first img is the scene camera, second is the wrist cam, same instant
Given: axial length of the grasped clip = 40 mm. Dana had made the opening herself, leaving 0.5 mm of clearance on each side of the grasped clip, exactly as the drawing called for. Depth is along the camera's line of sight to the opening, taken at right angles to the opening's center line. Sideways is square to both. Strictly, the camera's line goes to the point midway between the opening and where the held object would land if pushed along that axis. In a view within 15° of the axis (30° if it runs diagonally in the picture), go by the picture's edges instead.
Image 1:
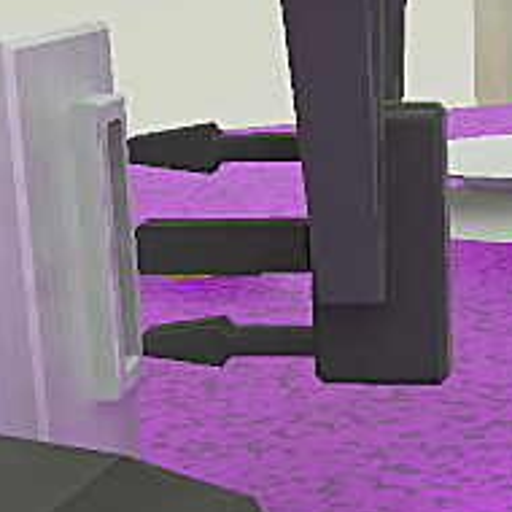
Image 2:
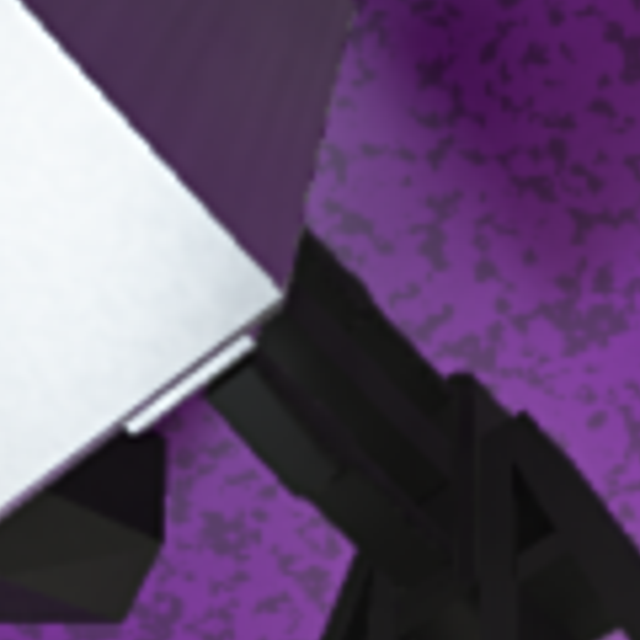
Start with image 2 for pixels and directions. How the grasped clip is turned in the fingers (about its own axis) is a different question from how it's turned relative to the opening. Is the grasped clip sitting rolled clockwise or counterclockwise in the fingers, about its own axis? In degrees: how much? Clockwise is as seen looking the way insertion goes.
0.0 degrees
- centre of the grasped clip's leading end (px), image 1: (140, 246)
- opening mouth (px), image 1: (123, 246)
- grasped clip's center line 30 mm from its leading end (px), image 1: (371, 244)
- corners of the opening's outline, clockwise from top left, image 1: (106, 123), (120, 117), (139, 361), (126, 374)
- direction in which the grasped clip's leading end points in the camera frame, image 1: [-0.99, -0.01, 0.15]
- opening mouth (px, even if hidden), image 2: (232, 276)
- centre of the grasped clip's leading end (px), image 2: (251, 296)
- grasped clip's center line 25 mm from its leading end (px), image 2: (447, 499)
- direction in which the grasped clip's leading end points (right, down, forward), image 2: [-0.61, -0.74, -0.28]
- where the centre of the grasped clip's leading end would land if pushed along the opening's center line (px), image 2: (232, 276)
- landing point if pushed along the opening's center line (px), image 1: (123, 246)
